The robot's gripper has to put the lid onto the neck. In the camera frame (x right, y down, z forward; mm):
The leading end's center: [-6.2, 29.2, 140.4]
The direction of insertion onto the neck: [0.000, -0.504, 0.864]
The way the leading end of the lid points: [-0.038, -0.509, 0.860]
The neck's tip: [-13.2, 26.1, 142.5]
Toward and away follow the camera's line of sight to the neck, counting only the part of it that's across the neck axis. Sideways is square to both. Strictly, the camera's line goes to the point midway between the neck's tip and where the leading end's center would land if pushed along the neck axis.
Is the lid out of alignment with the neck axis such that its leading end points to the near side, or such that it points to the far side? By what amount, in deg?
0°

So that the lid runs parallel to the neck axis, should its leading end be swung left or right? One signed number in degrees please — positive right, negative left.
2

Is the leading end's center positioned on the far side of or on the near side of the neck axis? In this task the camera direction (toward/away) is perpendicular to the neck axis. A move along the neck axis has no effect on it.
far side

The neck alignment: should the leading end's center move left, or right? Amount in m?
left, 0.0072 m
